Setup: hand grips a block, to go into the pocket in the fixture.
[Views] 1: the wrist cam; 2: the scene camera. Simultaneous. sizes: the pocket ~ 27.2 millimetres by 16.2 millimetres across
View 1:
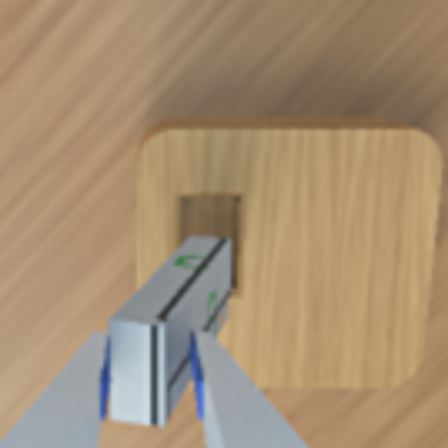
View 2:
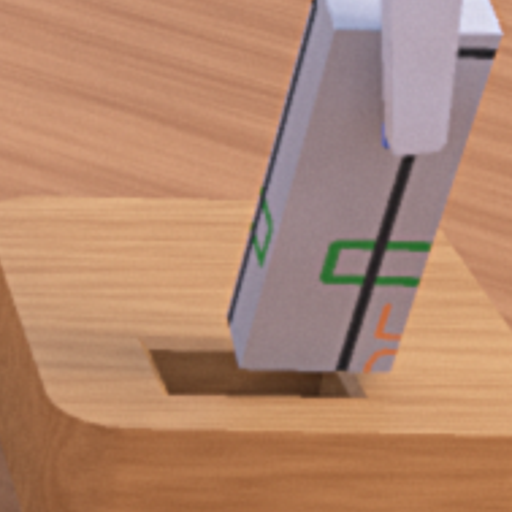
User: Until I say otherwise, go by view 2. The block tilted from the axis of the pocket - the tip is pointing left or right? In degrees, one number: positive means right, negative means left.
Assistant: -6
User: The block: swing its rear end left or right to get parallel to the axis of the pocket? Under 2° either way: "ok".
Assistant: left
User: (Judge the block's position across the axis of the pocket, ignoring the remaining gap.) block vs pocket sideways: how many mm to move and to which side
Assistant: 7.6 mm, left
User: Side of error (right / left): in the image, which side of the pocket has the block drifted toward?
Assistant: Right
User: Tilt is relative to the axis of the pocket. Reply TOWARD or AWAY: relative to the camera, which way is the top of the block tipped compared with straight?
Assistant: TOWARD
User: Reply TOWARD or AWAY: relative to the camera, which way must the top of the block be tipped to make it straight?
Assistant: AWAY
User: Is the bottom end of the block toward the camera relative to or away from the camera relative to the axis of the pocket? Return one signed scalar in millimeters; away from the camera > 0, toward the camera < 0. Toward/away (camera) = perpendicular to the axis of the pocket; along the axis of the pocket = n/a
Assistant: 2.3
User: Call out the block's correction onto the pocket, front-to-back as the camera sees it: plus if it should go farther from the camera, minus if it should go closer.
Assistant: -2.3 mm
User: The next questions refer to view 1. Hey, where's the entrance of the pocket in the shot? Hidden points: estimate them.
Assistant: (209,245)
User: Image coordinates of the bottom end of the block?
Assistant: (210,276)
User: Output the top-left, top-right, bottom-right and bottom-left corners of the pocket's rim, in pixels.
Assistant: (180,197), (240,197), (237,291), (180,291)
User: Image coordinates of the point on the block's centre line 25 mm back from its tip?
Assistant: (186,307)
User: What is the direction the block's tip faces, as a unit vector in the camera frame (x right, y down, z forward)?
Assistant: [0.30, -0.27, 0.91]
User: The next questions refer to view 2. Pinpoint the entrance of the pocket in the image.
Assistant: (250,366)
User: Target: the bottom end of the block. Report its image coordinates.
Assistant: (307,344)
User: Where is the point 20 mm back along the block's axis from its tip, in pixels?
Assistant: (337,245)
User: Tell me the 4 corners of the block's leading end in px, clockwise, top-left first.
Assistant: (226,316), (373,320), (389,373), (239,369)
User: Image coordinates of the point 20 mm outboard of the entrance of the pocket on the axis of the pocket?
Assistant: (268,245)
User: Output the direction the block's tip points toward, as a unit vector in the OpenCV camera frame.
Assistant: [-0.05, 0.73, 0.68]
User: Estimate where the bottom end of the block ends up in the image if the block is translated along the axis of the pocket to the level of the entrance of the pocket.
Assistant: (303,367)
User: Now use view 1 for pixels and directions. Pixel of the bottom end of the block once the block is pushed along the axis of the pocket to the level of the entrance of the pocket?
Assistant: (209,272)
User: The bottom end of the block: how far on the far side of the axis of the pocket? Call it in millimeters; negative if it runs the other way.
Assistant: 7.7
